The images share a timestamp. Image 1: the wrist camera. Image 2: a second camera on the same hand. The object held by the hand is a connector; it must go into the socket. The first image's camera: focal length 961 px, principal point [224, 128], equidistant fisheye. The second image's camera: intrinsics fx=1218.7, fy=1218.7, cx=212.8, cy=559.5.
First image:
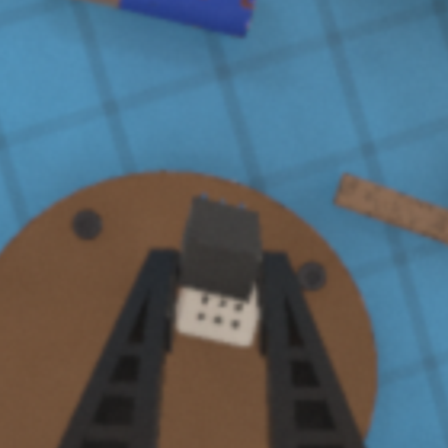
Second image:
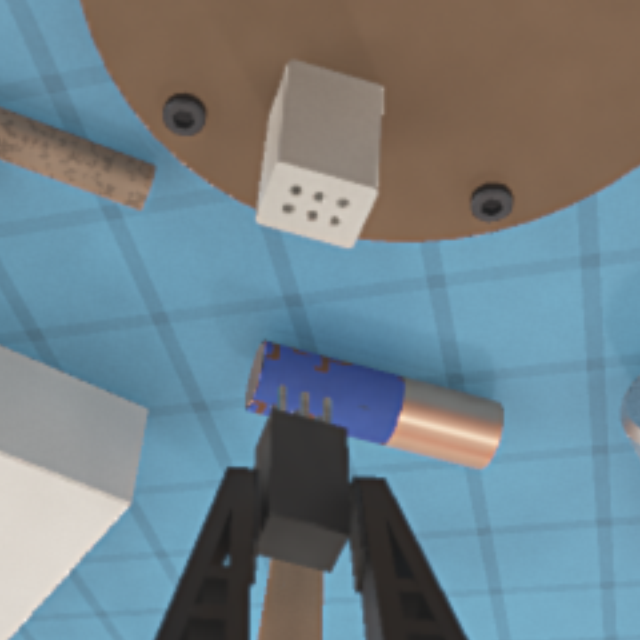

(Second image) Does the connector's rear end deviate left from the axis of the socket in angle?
No
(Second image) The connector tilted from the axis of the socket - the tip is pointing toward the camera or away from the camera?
Away
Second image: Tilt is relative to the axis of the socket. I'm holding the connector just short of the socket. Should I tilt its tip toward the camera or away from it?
Toward the camera.
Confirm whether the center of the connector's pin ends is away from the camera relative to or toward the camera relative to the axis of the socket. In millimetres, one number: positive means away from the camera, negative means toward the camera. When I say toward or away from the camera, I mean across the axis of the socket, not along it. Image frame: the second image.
22.0
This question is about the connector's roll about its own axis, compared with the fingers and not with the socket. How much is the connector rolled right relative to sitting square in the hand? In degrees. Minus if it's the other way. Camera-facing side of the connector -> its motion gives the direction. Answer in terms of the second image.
13
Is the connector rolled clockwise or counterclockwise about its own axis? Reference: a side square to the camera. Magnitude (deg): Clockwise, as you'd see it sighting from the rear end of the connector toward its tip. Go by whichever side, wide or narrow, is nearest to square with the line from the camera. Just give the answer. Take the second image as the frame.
Clockwise, 19°
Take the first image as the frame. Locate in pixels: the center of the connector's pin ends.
[220, 211]
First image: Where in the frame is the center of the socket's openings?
[220, 312]
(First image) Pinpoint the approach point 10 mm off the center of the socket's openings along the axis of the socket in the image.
[222, 322]
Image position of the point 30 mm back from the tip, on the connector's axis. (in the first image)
[219, 271]
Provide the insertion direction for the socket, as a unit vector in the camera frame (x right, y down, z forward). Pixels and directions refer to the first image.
[-0.05, 0.00, 1.00]
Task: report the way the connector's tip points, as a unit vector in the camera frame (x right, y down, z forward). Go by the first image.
[0.00, -0.21, 0.98]
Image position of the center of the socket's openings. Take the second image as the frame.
[315, 206]
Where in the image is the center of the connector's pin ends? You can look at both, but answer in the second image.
[300, 404]
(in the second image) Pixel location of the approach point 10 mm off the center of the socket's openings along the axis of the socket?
[310, 255]
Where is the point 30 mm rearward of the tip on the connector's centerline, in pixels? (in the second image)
[300, 543]
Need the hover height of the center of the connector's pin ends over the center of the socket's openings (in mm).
18.0 mm
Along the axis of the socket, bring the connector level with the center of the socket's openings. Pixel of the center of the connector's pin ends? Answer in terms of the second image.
[309, 316]
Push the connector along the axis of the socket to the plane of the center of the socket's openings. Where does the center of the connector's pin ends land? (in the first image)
[216, 203]
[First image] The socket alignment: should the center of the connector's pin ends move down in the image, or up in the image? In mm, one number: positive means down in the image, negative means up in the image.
22.0
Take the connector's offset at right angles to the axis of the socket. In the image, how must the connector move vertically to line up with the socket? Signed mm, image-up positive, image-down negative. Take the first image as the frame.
-22.0 mm
